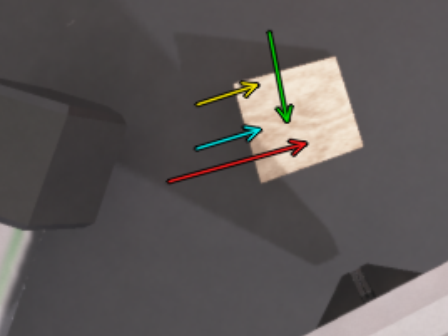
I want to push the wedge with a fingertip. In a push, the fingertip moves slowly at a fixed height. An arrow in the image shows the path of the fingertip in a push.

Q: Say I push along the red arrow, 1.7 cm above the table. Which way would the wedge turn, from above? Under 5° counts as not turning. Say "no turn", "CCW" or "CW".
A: CCW
